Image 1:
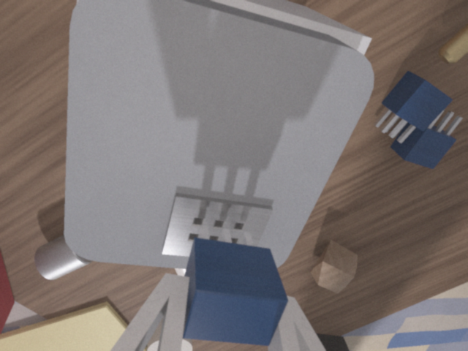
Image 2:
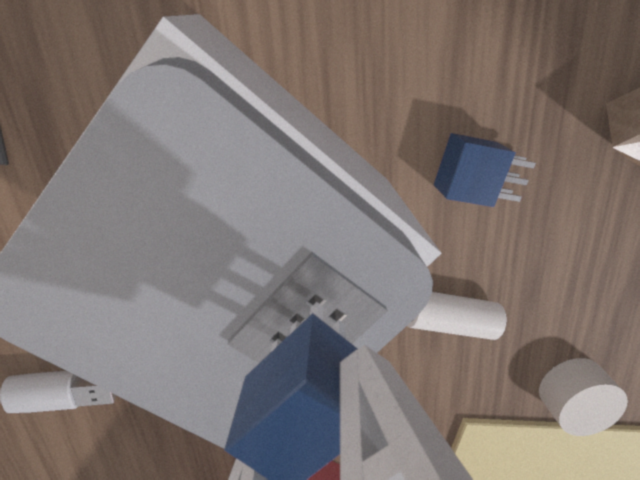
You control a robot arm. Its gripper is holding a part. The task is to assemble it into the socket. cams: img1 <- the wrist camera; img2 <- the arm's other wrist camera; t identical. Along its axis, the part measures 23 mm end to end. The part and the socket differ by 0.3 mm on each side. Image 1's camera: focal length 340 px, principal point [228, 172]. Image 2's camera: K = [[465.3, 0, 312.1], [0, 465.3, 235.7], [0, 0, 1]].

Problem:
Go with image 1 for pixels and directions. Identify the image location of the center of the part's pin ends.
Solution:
[222, 240]
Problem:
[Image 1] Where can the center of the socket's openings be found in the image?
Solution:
[216, 232]
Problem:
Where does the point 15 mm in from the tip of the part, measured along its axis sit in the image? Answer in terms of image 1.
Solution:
[229, 286]
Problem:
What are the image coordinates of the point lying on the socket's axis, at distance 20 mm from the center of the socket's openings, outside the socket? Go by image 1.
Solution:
[226, 303]
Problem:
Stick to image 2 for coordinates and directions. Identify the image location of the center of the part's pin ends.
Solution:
[308, 334]
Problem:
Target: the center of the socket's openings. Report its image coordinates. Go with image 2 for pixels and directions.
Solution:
[307, 327]
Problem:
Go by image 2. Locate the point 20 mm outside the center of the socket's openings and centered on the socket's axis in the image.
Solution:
[319, 413]
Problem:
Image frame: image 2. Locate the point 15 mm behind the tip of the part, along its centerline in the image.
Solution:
[301, 395]
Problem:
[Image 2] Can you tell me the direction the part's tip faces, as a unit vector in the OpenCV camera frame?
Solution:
[0.06, -0.39, 0.92]
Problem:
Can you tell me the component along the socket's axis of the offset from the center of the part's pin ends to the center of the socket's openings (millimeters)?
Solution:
3.7
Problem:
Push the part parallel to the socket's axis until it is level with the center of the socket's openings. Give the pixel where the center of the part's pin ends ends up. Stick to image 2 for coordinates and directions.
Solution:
[306, 321]
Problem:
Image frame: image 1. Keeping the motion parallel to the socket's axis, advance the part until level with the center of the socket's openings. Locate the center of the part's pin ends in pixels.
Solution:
[220, 229]
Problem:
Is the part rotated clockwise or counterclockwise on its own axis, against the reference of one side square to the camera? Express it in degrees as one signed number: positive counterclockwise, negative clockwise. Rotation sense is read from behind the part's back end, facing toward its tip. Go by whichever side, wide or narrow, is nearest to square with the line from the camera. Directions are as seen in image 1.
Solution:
-21
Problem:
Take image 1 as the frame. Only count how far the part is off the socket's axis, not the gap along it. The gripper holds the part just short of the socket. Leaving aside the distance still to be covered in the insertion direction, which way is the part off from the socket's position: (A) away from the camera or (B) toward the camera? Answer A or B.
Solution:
B
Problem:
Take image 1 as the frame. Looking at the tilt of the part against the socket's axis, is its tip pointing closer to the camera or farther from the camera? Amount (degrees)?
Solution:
9 degrees farther
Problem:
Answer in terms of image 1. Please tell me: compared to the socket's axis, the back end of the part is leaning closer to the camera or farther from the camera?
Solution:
Closer
